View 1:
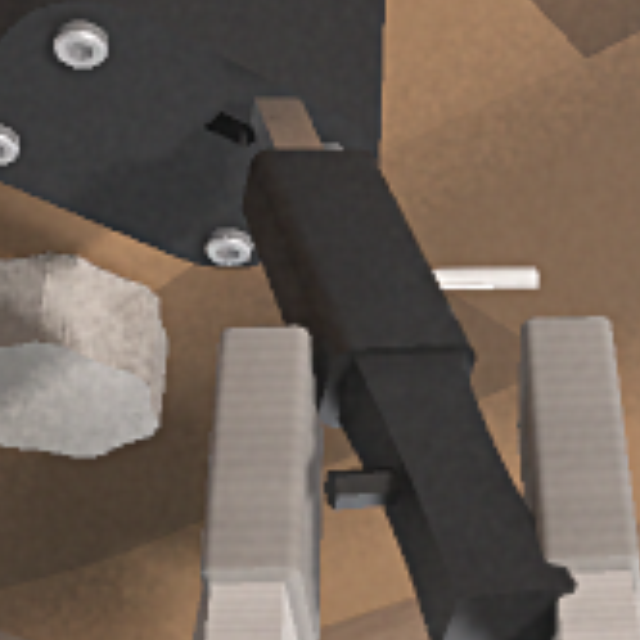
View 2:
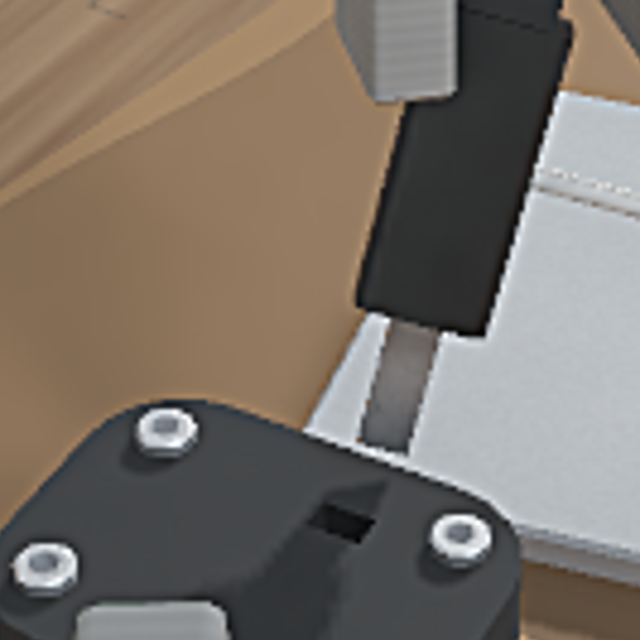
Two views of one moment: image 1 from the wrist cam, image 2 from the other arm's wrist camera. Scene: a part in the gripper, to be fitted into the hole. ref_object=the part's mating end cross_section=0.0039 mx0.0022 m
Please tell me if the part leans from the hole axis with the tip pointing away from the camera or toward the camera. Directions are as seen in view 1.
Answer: Away
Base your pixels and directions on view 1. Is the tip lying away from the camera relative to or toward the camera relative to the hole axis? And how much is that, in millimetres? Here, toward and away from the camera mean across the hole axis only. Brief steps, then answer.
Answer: View 1: tip at [275, 109], hole at [233, 130]
View 2: tip at [382, 444], hole at [341, 522]
Let g be the gap along the axis, d the offset away from view 1's camera, and s the offset to the right in view 1
s ≈ 3.3 mm
In view 1 it looks -2.1 mm out along the axis: 0.78 g + 0.63 d - 0.01 s = -2.1
In view 2 it looks 5.8 mm out along the axis: 0.71 g - 0.71 d + 0.01 s = 5.8
Solving: g = 2.2 mm, d = -6.0 mm
Answer: 6.0 mm toward
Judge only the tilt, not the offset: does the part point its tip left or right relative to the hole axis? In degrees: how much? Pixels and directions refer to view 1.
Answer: 16 deg left
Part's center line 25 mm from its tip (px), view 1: [358, 298]
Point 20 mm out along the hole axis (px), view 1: [213, 327]
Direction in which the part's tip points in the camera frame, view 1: [-0.34, -0.61, 0.72]
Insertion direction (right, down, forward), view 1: [-0.02, -0.83, 0.56]
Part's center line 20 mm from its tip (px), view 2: [452, 198]
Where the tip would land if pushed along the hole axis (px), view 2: [382, 466]
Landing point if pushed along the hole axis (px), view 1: [277, 88]
